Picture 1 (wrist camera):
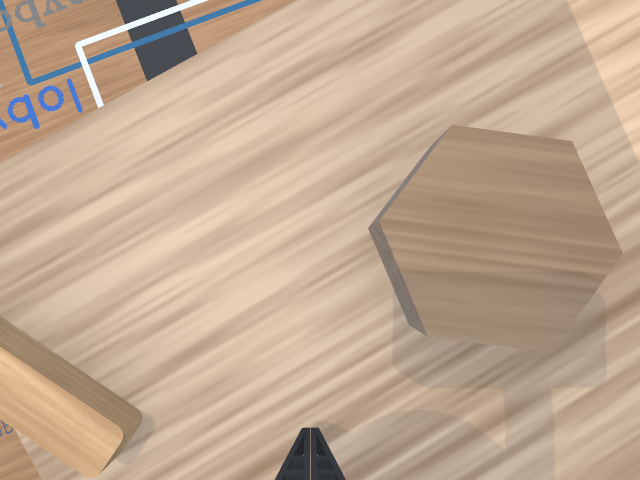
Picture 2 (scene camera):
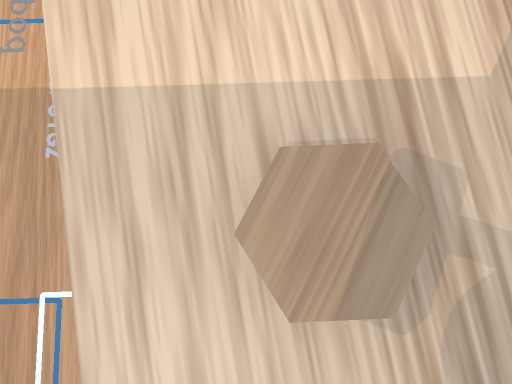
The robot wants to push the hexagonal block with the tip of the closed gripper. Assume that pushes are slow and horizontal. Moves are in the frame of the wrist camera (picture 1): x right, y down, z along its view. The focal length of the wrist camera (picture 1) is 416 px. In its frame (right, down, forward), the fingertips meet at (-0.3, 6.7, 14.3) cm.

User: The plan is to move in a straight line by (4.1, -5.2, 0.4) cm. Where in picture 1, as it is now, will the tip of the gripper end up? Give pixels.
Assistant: (425, 284)

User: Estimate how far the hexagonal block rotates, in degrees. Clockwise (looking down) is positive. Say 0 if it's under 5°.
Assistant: 0
